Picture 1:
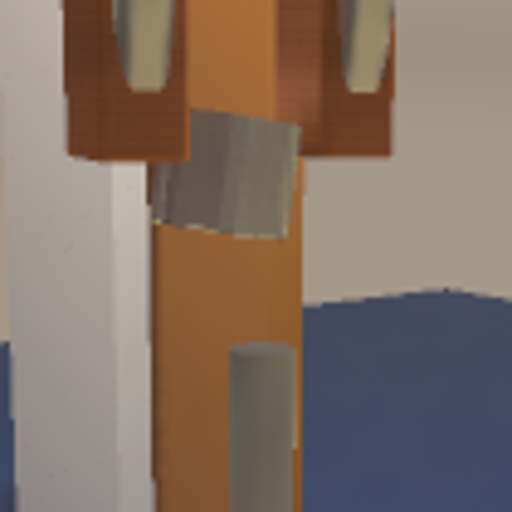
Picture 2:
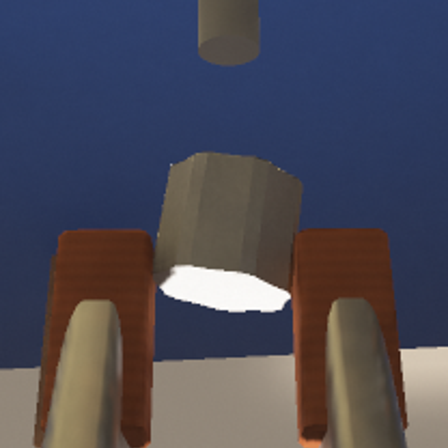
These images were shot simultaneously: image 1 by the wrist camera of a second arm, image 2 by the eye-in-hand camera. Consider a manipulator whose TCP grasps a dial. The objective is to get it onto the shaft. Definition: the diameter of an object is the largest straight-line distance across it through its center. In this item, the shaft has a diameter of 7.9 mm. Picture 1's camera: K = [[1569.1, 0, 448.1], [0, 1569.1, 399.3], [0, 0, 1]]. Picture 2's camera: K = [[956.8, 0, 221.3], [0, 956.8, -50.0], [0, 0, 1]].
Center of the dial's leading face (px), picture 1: [219, 229]
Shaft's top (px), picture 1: [261, 348]
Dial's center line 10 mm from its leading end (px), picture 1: [230, 148]
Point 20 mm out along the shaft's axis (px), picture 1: [260, 180]
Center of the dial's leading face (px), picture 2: [236, 179]
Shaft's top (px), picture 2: [229, 50]
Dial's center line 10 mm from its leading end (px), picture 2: [225, 256]
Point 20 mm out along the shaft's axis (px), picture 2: [230, 203]
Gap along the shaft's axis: 13 mm
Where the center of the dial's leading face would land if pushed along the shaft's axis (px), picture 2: [235, 85]
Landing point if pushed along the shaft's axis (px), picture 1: [220, 335]
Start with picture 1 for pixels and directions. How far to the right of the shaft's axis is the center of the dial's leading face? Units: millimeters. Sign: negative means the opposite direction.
-5
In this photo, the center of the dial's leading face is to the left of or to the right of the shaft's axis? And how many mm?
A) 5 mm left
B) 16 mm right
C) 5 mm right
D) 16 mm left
A
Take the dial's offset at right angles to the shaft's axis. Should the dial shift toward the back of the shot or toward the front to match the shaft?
Toward the front
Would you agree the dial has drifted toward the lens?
No
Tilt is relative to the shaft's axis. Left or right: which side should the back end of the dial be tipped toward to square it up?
Left
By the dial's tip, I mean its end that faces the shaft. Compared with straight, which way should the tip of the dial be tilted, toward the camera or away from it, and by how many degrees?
Away from the camera, 4°
